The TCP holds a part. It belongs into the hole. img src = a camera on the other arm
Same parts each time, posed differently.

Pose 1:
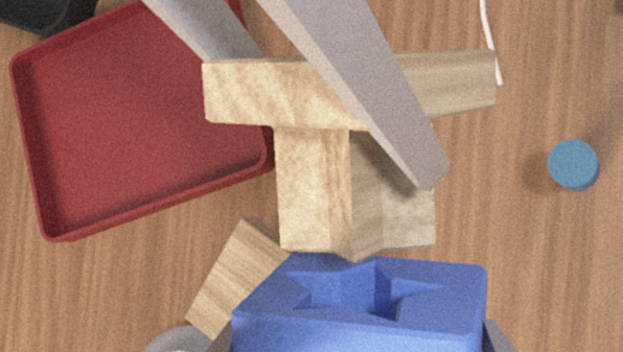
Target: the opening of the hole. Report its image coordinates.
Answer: (357, 288)

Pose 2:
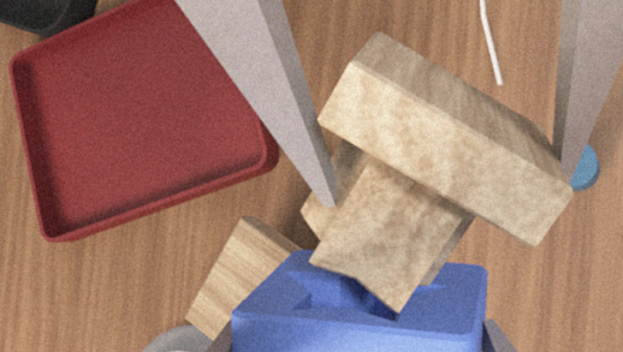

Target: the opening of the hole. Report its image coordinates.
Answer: (357, 288)

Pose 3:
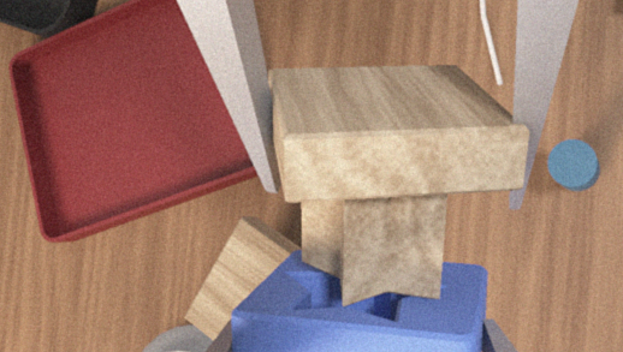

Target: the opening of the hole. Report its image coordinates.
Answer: (357, 288)

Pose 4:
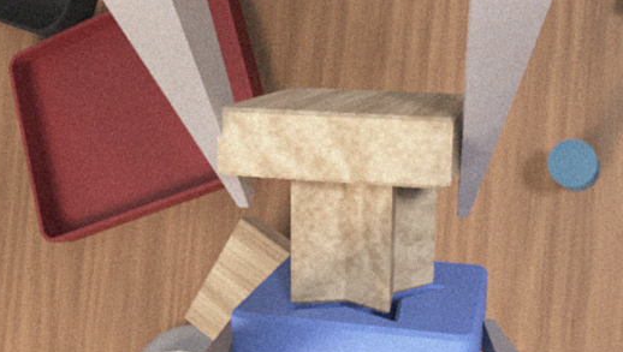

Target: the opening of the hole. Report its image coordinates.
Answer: (357, 288)
